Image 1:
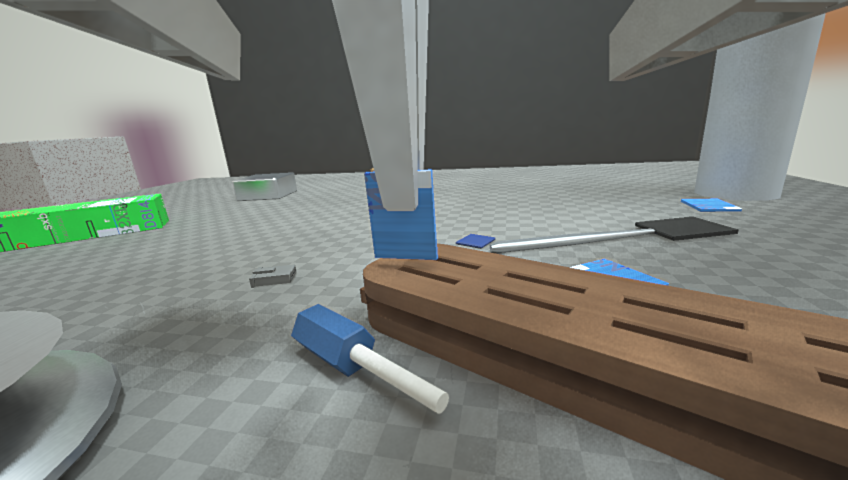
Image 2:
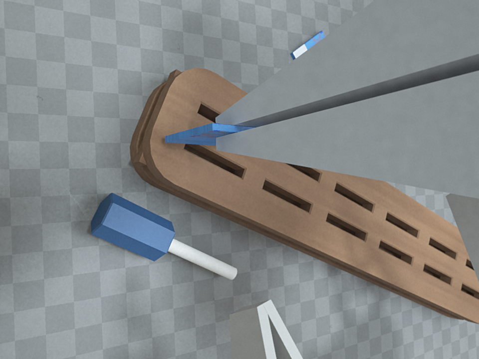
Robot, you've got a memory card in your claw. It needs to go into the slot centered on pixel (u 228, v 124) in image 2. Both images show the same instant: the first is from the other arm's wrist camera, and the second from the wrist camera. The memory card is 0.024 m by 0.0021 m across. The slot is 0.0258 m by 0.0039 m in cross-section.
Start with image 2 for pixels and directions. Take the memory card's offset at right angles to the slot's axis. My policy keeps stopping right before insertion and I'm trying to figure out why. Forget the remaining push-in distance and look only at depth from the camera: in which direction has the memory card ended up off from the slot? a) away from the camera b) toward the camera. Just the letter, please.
b

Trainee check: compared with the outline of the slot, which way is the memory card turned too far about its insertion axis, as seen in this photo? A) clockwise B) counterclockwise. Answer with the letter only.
B

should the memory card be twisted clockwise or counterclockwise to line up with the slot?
clockwise

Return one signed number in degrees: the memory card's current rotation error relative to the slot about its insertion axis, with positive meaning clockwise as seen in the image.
-23

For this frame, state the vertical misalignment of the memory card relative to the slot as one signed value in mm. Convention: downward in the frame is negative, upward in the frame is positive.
-3 mm
